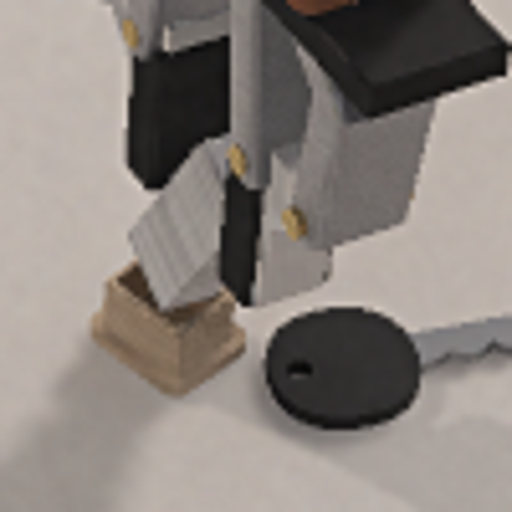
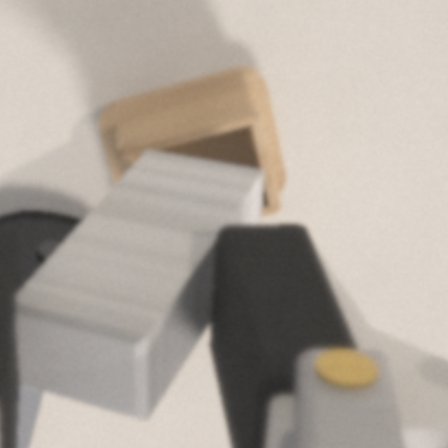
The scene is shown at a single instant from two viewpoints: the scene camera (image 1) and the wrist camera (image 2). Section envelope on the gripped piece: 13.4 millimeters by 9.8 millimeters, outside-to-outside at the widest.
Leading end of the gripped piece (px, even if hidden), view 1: (169, 267)
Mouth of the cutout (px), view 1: (169, 287)
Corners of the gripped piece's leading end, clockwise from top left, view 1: (130, 240), (176, 226), (208, 294), (162, 308)
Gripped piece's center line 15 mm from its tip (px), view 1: (204, 226)
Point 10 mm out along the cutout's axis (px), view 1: (171, 240)
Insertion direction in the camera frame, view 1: [0.03, 0.67, 0.74]
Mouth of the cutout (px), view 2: (200, 181)
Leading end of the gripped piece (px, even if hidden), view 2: (205, 195)
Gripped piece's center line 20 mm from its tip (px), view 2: (134, 288)
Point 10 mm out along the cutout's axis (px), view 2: (209, 216)
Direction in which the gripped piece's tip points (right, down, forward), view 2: [0.48, -0.52, 0.71]
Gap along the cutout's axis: 4.3 mm
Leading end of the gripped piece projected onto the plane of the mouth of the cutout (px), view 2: (201, 181)
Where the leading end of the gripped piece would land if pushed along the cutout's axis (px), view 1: (169, 287)

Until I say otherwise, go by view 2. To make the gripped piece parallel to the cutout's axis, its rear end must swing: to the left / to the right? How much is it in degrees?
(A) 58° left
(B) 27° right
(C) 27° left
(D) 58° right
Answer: B

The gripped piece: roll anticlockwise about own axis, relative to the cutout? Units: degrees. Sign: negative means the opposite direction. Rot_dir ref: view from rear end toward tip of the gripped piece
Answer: -15

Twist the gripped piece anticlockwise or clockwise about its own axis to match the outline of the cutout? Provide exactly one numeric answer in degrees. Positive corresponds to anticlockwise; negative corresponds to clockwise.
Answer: 15

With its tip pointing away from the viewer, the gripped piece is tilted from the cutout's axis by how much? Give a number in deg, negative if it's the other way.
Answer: 0

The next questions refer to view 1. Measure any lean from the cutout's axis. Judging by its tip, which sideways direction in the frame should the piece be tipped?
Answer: Right

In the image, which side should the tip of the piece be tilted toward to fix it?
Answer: Right
